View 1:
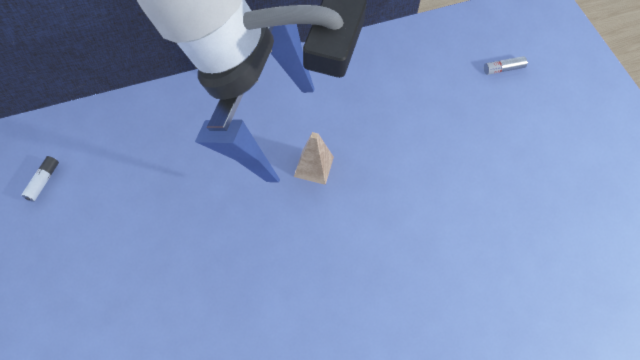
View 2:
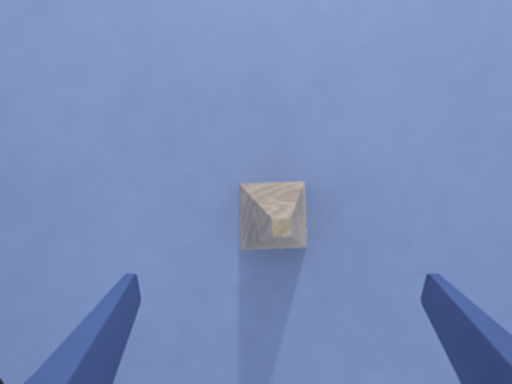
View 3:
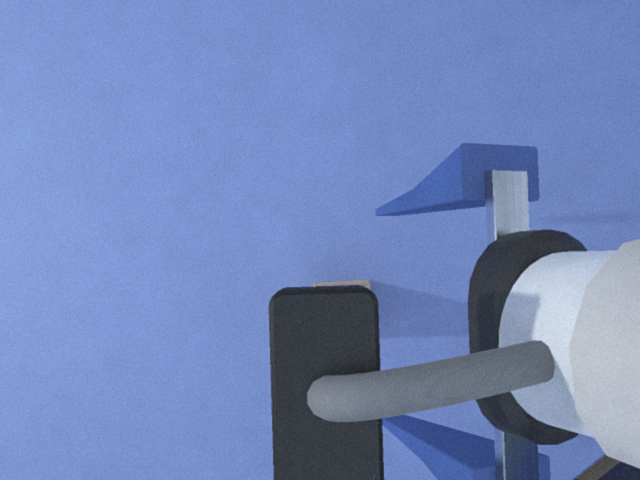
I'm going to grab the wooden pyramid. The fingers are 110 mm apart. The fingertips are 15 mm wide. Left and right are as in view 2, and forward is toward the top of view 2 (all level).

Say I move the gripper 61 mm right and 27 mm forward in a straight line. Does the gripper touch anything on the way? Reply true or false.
true
